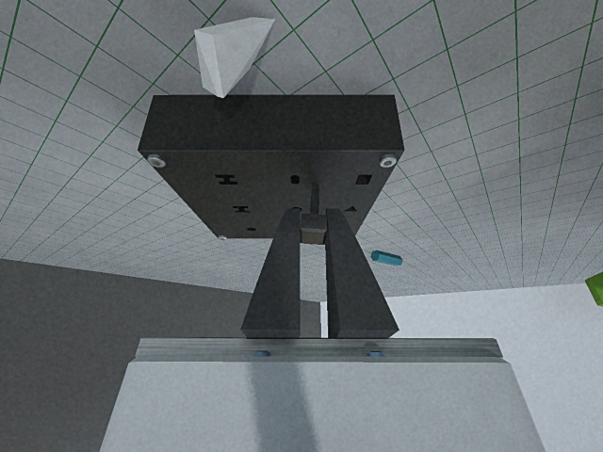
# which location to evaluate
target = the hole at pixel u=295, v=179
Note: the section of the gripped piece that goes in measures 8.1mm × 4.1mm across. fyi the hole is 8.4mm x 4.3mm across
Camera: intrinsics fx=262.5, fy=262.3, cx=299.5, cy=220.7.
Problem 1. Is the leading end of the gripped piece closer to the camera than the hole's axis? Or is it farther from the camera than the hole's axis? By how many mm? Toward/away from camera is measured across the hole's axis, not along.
Farther, 7 mm
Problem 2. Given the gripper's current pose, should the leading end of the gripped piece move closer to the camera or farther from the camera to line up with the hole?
Closer
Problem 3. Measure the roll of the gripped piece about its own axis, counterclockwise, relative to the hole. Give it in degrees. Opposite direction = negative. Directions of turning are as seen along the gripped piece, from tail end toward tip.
0
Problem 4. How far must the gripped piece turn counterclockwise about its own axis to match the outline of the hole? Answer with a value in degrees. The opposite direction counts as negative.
0
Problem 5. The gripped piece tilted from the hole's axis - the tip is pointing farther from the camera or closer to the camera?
Farther
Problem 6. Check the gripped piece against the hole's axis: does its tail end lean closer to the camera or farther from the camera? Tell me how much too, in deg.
Closer, 16°
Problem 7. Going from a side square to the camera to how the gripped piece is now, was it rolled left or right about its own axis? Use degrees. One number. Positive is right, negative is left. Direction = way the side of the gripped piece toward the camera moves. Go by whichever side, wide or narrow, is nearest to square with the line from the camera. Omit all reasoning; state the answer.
1
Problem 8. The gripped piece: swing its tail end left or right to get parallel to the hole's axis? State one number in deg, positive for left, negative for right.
-4
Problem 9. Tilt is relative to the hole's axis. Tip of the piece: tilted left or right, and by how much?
Right by 4°
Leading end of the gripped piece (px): (315, 189)
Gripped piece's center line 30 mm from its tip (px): (312, 237)
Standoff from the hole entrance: 1 mm
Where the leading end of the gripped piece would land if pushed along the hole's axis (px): (315, 187)
